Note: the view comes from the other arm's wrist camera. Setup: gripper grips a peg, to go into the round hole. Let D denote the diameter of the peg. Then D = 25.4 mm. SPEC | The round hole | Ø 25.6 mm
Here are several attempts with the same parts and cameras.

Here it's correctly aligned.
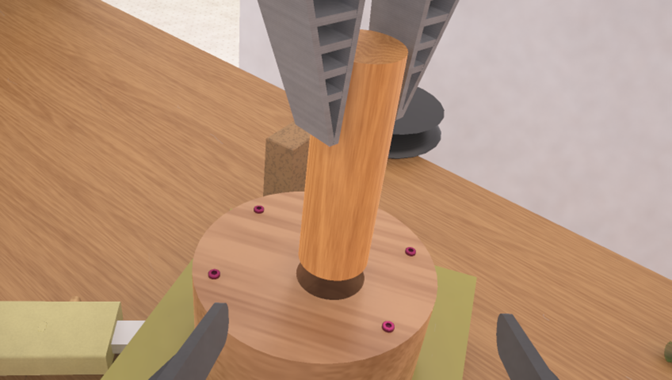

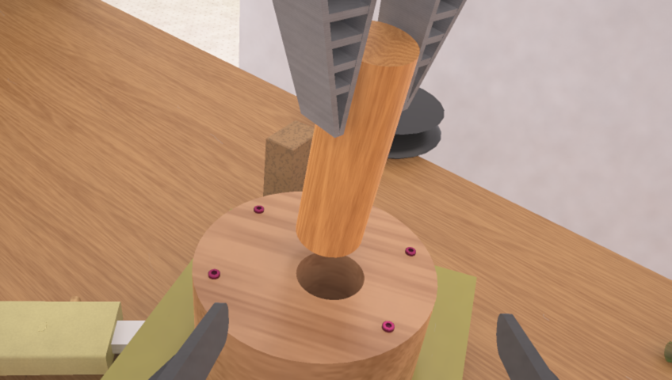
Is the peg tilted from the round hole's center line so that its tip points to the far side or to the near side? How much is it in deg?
far side, 7 deg
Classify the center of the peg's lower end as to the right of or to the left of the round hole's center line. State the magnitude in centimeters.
left, 0.27 cm
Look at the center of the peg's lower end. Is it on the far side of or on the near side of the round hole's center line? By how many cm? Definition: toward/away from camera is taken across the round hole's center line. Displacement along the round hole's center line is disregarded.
far side, 1.09 cm
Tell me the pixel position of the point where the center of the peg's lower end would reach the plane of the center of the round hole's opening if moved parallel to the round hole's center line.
[326, 254]
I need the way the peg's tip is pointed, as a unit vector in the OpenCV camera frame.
[-0.17, 0.72, 0.68]

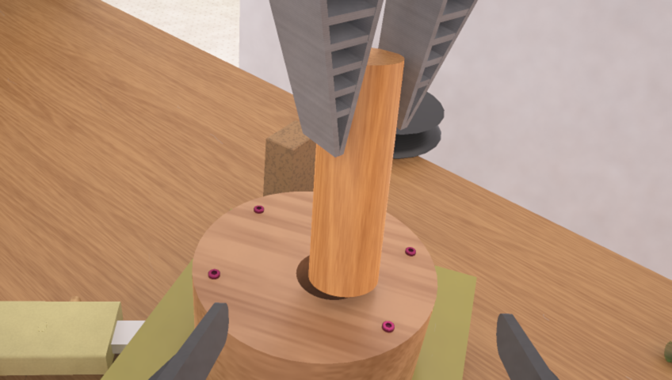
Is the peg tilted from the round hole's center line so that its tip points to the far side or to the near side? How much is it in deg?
near side, 10 deg
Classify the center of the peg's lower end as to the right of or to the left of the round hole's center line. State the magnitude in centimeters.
right, 0.48 cm
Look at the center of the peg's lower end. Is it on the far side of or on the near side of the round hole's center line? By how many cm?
near side, 0.38 cm
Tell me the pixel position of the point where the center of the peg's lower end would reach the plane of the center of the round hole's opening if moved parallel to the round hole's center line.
[342, 283]
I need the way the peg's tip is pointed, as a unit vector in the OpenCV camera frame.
[-0.07, 0.90, 0.43]

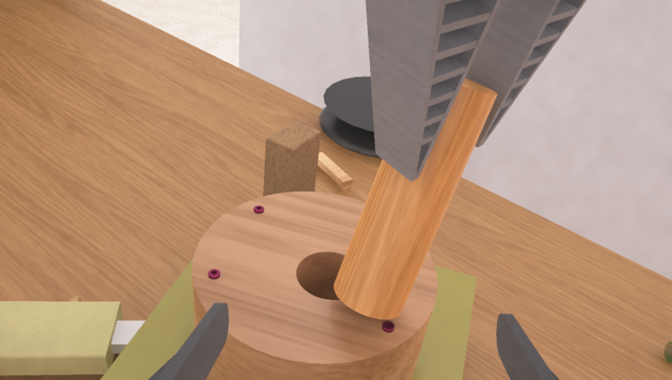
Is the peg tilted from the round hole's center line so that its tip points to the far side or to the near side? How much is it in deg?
near side, 16 deg
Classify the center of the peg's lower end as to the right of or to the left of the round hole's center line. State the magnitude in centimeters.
right, 1.47 cm
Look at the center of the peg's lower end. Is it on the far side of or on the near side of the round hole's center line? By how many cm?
near side, 1.21 cm
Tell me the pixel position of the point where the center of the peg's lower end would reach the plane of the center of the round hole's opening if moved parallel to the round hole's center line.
[366, 305]
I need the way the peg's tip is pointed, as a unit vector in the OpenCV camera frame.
[-0.32, 0.88, 0.34]

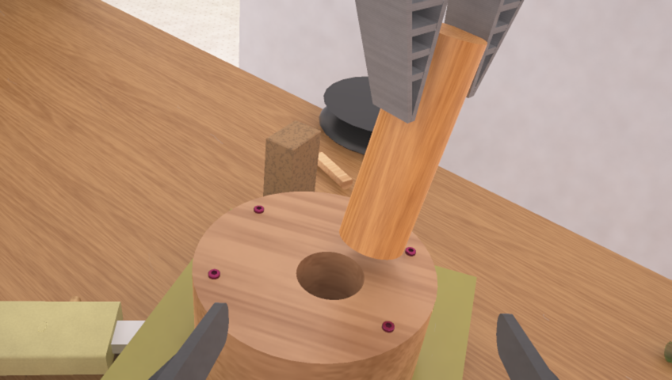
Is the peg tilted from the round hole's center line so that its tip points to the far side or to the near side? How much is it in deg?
near side, 10 deg
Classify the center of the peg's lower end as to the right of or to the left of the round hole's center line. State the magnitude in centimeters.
right, 1.30 cm
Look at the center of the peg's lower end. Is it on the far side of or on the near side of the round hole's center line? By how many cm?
far side, 1.05 cm
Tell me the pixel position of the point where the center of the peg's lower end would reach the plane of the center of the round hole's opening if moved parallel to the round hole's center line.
[367, 261]
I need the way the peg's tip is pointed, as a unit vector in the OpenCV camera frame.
[-0.28, 0.86, 0.43]
